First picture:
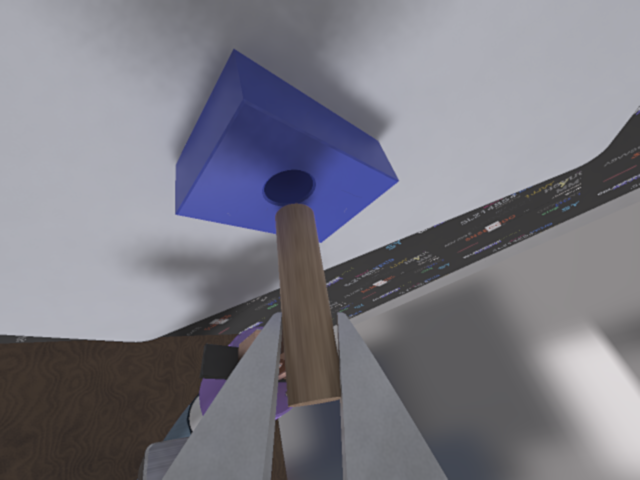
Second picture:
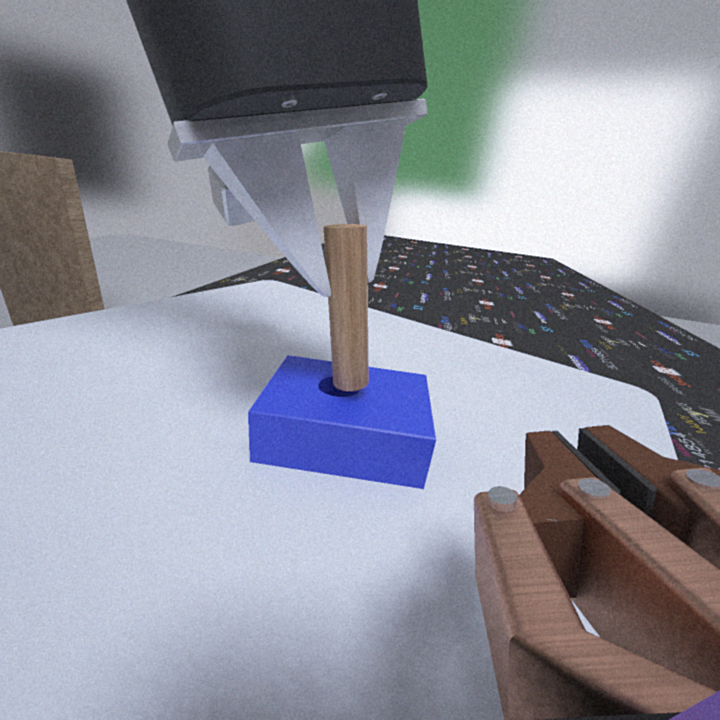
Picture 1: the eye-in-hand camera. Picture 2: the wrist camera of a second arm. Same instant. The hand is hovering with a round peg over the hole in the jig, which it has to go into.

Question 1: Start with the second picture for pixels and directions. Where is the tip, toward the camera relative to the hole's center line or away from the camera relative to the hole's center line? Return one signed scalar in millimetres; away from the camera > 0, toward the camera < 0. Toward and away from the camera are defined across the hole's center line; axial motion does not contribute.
-8.6
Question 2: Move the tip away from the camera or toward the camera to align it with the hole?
Away
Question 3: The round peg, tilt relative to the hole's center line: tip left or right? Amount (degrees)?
Right, 7 degrees
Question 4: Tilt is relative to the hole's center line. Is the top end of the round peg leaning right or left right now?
Left
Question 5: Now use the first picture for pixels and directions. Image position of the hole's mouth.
[289, 189]
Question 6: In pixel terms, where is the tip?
[294, 216]
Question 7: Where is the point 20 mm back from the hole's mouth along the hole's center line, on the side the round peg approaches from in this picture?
[299, 227]
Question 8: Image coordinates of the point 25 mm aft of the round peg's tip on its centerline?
[300, 265]
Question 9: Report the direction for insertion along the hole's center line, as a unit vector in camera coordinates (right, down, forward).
[-0.25, -0.83, 0.49]
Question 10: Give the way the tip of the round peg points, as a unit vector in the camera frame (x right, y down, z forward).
[-0.14, -0.81, 0.56]
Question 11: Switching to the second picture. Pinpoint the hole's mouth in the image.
[338, 384]
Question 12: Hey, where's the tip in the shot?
[351, 381]
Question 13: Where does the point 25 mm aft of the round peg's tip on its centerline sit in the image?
[349, 334]
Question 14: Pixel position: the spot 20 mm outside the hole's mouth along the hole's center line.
[342, 350]
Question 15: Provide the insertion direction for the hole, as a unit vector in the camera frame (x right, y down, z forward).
[-0.11, 0.89, 0.43]
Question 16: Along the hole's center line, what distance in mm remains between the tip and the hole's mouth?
7.5 mm
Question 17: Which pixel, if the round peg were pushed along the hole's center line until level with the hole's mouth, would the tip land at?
[349, 394]
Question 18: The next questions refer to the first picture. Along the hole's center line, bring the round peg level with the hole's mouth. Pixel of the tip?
[291, 203]
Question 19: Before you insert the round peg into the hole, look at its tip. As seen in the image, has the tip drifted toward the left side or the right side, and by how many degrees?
The right side, 6 degrees
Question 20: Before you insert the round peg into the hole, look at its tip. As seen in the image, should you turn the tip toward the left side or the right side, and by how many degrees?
The left side, 6 degrees
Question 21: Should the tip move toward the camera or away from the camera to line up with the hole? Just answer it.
Toward
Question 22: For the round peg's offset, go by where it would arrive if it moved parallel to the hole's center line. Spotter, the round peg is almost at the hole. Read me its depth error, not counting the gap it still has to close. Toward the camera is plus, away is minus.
-10.4 mm
